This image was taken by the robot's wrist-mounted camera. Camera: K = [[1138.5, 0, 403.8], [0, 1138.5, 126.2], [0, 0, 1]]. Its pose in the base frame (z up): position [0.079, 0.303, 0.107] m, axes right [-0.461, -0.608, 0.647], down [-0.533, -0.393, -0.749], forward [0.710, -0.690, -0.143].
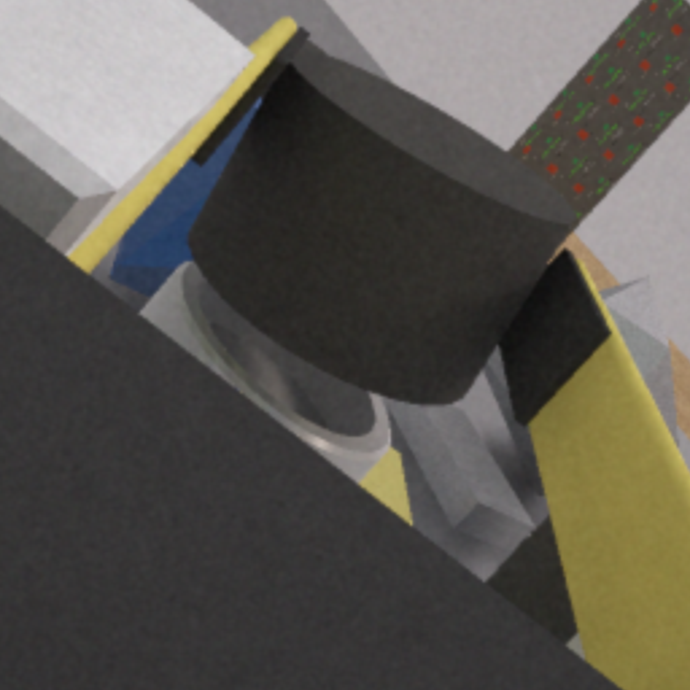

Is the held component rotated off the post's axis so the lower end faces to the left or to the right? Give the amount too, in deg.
10 degrees right
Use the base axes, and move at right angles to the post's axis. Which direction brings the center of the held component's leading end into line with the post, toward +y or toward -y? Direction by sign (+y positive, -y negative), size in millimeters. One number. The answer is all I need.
0.2
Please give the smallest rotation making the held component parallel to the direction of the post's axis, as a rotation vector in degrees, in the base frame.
[9, -6, 0]
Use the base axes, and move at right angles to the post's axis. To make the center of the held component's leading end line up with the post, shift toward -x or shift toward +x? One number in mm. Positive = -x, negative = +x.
-0.1
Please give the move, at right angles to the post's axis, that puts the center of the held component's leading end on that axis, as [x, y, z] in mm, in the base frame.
[0.1, 0.2, 0.0]
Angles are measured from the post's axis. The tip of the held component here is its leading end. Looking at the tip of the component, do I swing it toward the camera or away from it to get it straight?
Toward
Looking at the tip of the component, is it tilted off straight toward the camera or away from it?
Away
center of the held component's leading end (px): [331, 305]
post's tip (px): [288, 351]
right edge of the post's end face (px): [388, 440]
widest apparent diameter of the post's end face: 267 px
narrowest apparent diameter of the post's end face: 95 px
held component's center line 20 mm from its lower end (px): [395, 196]
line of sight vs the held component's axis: 71 degrees
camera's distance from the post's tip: 18.1 cm
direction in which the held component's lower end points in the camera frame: [-0.50, 0.85, 0.17]
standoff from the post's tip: 10.0 mm
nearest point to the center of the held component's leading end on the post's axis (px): [329, 304]
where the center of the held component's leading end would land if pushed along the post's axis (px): [290, 352]
